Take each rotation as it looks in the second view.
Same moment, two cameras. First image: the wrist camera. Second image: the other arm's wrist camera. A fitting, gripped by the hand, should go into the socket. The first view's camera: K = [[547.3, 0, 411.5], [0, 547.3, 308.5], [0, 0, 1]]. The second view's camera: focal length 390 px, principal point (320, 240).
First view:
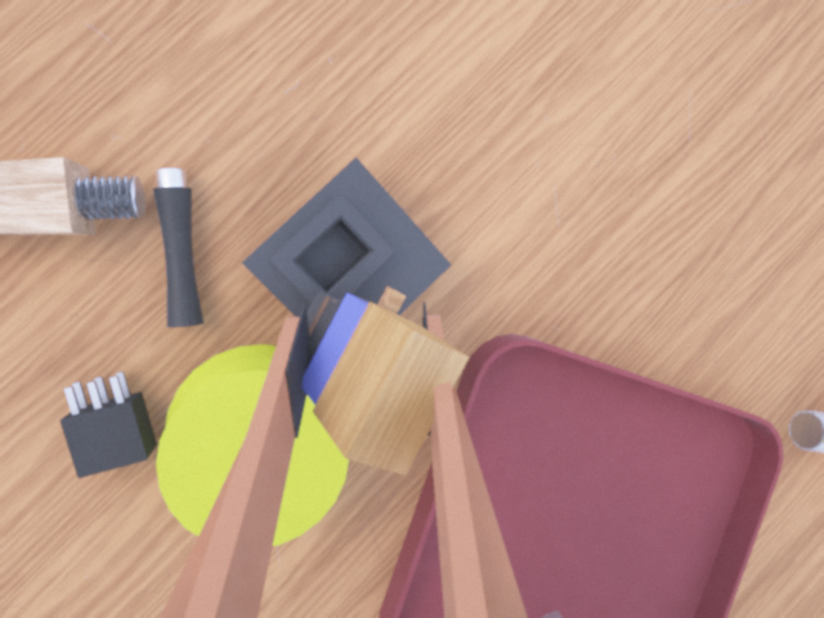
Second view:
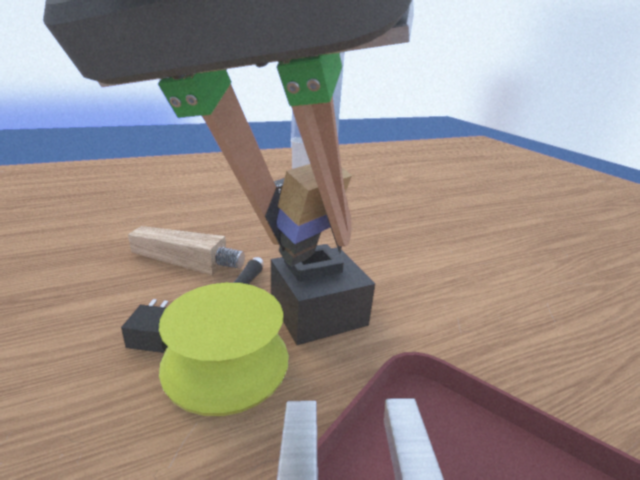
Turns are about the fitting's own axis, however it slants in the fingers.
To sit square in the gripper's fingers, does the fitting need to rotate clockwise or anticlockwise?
Anticlockwise
